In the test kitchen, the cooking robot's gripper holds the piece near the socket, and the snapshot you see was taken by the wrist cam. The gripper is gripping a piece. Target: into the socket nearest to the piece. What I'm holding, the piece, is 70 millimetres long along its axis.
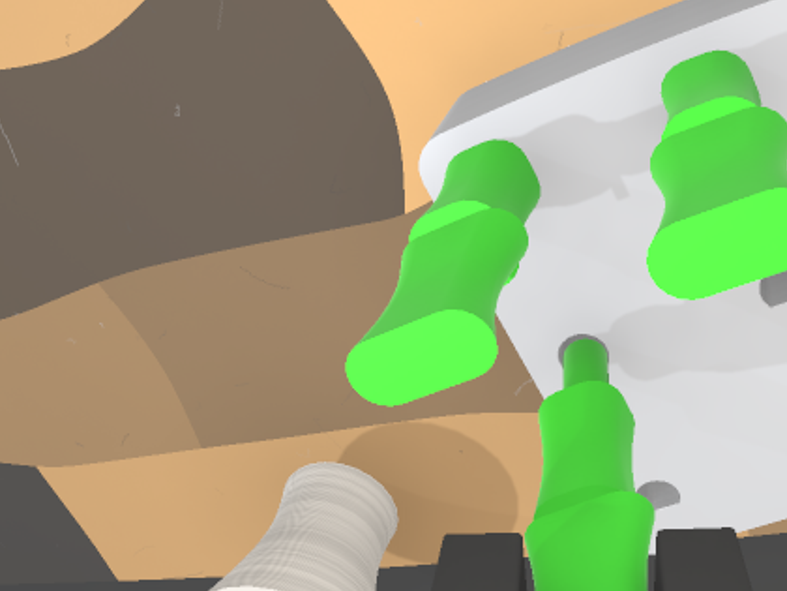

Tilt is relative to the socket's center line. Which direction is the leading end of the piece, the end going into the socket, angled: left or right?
left

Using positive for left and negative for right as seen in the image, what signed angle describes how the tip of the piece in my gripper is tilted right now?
5°
